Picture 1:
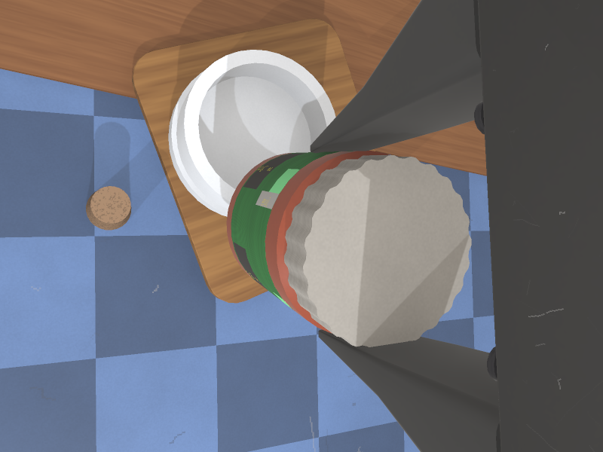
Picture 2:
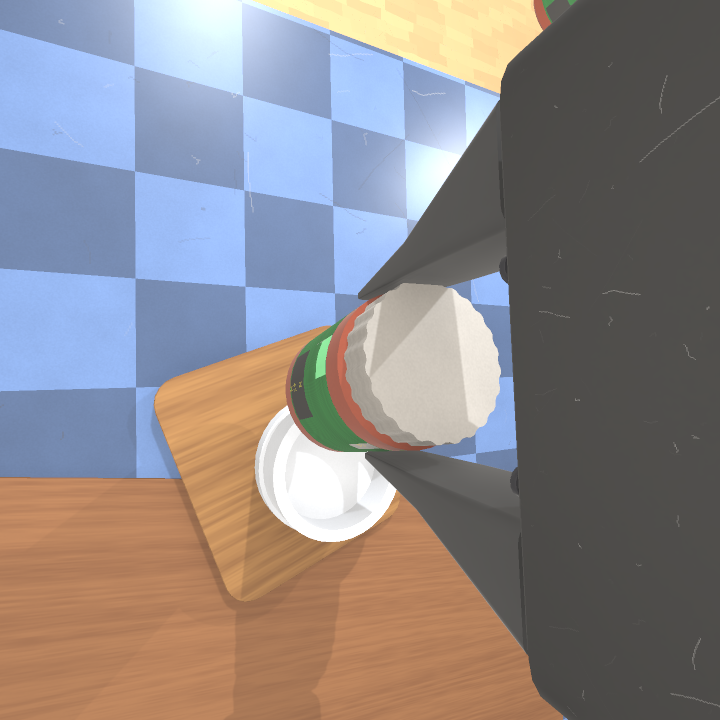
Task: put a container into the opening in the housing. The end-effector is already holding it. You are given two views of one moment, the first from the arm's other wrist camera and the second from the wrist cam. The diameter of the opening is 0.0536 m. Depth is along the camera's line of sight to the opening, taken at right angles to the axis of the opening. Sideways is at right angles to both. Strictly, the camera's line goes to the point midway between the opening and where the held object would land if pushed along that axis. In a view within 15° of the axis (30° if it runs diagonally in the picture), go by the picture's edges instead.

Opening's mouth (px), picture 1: [266, 130]
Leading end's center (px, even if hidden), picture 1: [292, 221]
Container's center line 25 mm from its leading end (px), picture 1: [320, 231]
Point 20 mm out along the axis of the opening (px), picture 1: [285, 118]
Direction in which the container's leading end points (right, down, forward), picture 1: [-0.39, -0.13, 0.91]
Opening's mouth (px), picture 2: [341, 470]
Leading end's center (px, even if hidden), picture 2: [341, 391]
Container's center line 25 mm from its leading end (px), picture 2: [368, 382]
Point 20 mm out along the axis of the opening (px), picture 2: [361, 479]
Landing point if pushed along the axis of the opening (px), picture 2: [329, 391]
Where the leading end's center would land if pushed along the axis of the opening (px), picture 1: [280, 223]

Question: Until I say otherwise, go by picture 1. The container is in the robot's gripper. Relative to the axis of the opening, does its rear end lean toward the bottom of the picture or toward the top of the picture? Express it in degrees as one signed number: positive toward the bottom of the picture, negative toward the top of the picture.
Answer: +8.6

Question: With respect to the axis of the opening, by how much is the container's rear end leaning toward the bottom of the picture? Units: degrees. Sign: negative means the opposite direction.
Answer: +8.6

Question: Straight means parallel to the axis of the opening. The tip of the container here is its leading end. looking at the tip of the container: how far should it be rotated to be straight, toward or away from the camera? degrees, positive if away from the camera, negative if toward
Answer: -3.9°

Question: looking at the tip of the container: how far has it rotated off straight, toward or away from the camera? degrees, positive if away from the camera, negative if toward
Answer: +3.9°
